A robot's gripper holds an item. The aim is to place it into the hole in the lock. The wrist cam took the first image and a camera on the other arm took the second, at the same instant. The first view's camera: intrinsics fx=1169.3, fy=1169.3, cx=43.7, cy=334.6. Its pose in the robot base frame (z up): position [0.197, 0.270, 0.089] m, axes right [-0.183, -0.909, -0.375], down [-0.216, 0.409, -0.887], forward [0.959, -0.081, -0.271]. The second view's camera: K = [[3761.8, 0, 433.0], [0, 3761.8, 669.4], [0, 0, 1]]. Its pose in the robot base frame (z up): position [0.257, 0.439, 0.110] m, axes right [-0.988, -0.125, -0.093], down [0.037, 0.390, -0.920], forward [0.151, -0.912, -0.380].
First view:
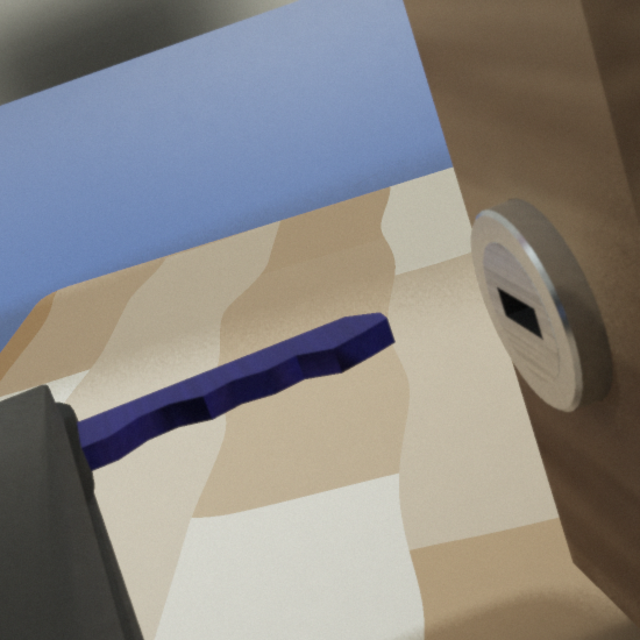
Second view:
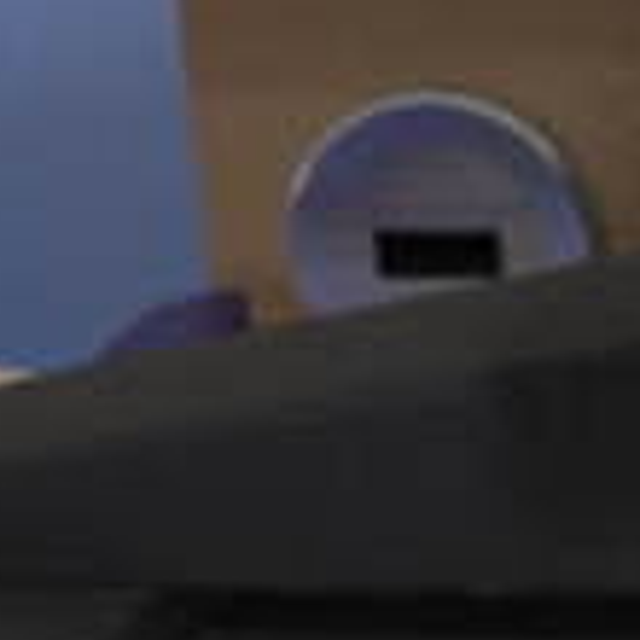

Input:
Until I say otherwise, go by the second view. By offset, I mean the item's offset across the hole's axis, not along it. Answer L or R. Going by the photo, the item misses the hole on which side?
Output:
L
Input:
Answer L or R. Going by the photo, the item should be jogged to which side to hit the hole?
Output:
R
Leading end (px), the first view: (387, 327)
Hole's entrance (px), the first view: (519, 312)
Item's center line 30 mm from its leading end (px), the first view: (107, 437)
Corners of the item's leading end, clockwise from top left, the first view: (380, 312), (387, 317), (395, 342), (388, 336)
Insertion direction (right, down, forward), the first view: [0.93, -0.37, -0.07]
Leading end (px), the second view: (229, 313)
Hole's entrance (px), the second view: (438, 253)
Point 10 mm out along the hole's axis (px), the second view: (390, 304)
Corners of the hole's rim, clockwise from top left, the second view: (372, 229), (500, 228), (504, 278), (377, 278)
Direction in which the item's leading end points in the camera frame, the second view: [0.28, -0.39, 0.88]
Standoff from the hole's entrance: 9.4 mm
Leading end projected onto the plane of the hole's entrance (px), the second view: (280, 266)
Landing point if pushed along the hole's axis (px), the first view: (477, 292)
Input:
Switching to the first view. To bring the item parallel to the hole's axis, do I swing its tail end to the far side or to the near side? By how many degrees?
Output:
0 deg
